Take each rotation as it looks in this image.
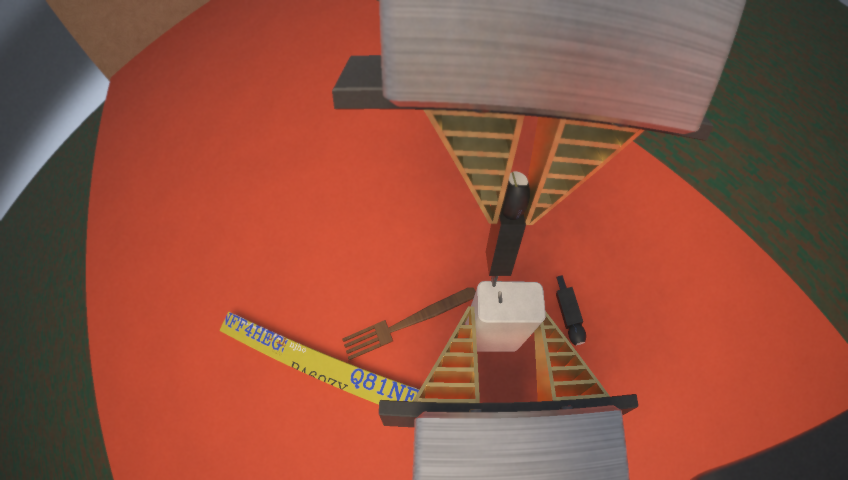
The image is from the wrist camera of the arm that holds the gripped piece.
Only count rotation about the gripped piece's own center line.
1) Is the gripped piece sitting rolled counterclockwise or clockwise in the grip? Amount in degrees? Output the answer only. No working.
2 deg counterclockwise
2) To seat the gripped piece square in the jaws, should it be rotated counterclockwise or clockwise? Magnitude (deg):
2 deg clockwise
